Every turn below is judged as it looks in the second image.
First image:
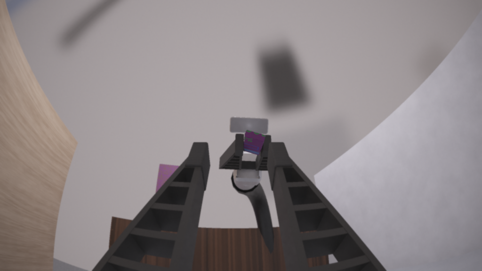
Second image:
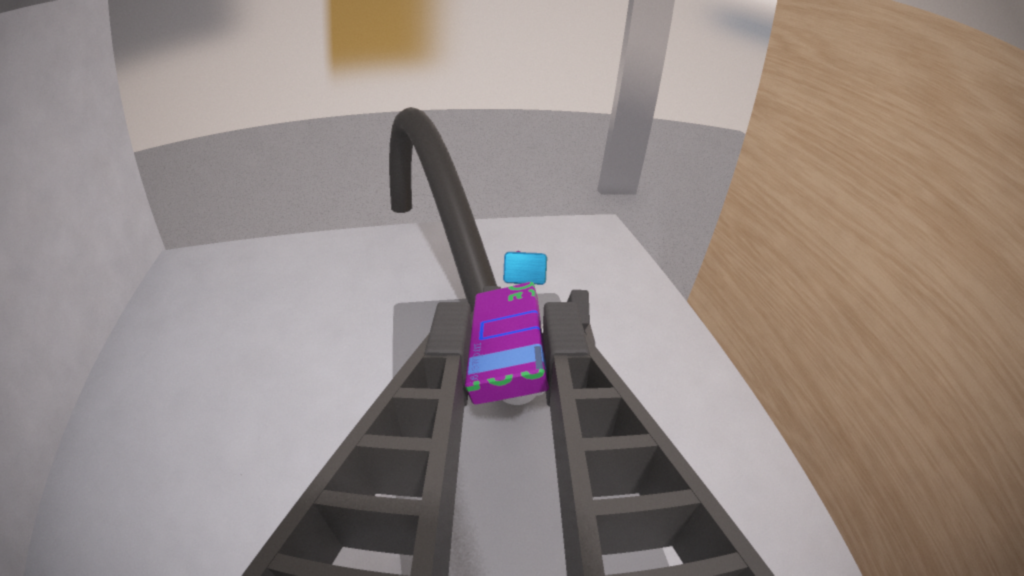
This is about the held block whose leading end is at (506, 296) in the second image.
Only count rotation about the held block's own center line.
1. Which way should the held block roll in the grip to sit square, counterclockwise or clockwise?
Clockwise
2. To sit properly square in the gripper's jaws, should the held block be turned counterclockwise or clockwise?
Clockwise
